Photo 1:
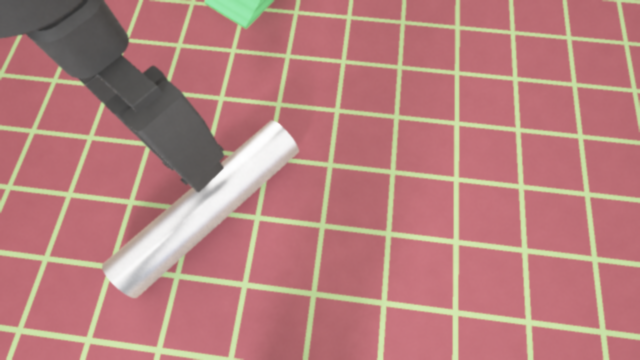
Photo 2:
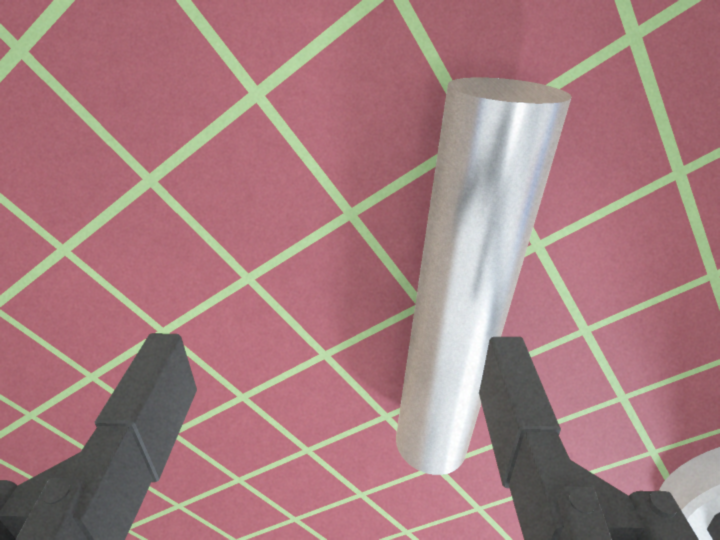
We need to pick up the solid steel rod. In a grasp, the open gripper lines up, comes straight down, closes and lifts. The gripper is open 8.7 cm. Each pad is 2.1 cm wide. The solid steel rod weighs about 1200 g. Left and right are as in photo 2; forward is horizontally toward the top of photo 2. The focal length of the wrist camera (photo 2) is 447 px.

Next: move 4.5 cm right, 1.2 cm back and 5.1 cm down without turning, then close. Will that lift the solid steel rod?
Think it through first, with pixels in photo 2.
Open fingertips: (348, 295) and (564, 296)
Their height above the table: 0.8 cm
Way in: clear.
The fingers overlap it by 2.6 cm from their tips.
Width at the pads: 3.5 cm
Once gripped, the pads press on it head-on.
Weight: about 1200 g
Center of mass: (459, 310), 0.1 cm horizontally from the middle of where it's gripped
The pads can hold that.
Answer: Yes

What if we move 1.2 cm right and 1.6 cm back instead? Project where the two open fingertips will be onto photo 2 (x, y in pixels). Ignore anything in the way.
(237, 400) and (513, 403)

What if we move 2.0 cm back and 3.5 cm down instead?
(231, 335) and (456, 337)
